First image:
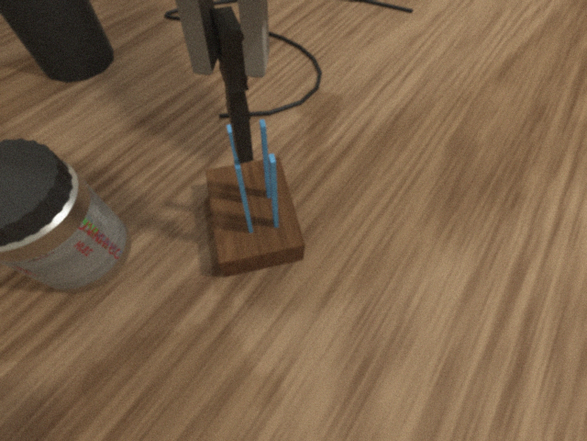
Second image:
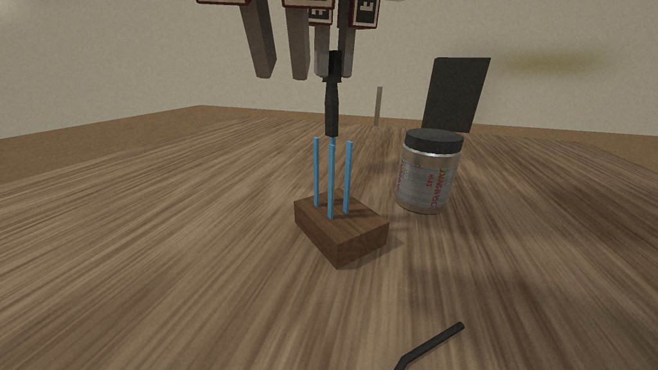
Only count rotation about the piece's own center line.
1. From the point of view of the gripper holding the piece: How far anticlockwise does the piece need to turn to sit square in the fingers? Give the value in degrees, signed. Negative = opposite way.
-23

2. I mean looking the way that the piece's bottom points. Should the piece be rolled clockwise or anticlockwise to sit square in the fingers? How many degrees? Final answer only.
clockwise, 23 degrees

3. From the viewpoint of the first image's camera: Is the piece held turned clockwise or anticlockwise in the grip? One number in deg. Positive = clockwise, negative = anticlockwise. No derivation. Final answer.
-23

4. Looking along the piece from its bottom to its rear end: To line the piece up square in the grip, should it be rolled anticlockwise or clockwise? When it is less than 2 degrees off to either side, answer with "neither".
anticlockwise
